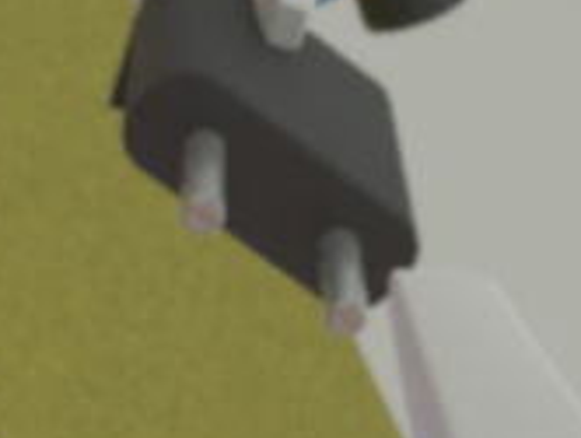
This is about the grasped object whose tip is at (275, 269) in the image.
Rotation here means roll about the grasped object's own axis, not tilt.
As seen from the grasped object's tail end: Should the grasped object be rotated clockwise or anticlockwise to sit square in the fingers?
clockwise
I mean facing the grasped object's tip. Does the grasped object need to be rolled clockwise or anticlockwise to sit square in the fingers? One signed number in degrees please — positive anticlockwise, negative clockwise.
21
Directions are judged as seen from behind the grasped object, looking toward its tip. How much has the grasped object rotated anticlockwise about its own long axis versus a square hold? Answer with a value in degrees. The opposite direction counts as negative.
21
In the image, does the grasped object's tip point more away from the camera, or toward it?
toward
